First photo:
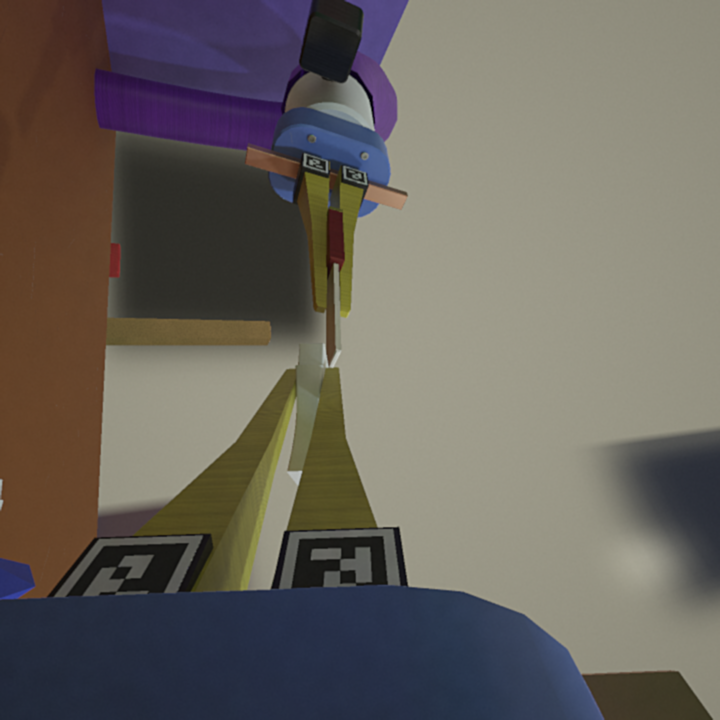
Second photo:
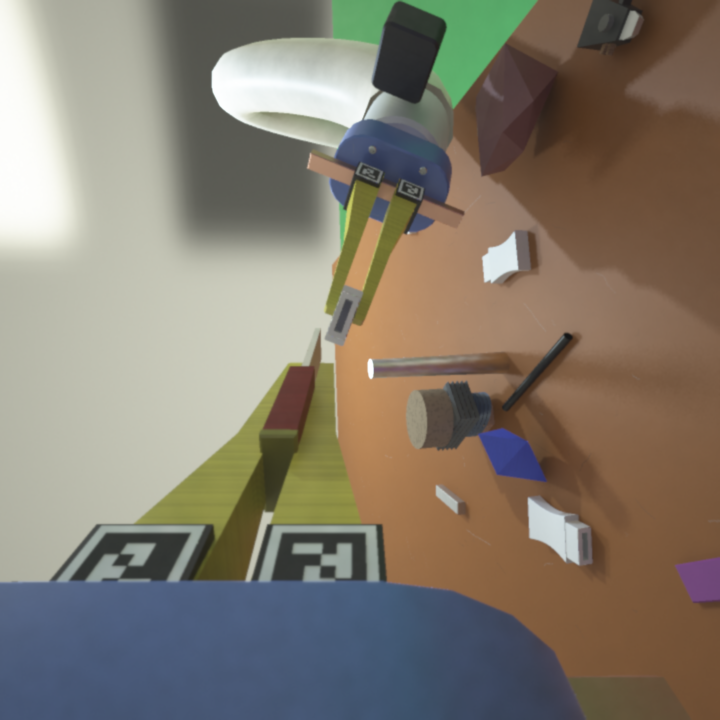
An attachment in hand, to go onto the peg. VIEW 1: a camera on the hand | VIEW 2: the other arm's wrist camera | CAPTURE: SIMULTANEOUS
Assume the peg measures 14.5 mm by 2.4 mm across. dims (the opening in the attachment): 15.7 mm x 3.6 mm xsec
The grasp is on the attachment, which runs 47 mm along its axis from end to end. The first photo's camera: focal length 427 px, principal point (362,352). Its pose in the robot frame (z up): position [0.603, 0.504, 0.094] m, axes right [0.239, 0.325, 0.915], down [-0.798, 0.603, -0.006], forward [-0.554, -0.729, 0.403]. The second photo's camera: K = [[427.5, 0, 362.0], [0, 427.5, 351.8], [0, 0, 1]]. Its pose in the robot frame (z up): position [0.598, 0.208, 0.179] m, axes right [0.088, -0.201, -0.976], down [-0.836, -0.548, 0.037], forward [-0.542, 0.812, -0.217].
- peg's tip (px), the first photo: (333,361)
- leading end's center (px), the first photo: (314,355)
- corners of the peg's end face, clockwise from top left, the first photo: (336,351), (339,352), (330,370), (327,370)
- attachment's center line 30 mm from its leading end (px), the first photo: (310,430)
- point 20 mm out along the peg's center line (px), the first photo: (334,401)
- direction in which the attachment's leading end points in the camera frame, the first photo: [0.00, -0.89, 0.45]
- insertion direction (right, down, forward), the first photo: [-0.06, -0.77, 0.63]
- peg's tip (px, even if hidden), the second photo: (318,343)
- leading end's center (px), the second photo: (343,316)
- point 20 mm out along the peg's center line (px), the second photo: (322,331)
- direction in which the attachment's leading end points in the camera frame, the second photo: [0.03, 0.10, -0.99]
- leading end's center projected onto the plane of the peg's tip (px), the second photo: (342,320)
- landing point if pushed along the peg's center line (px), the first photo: (315,340)
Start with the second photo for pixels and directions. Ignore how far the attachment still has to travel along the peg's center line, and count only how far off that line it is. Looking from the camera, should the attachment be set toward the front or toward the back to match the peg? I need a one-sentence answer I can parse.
It should be set toward the back.
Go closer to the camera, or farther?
Farther.
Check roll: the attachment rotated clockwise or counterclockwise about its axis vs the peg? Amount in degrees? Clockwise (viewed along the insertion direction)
counterclockwise, 20°
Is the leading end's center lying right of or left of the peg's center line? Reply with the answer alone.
right
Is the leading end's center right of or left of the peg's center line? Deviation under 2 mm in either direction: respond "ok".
right
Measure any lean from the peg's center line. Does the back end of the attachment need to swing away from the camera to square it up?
No
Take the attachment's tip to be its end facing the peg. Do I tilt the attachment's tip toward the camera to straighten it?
No.
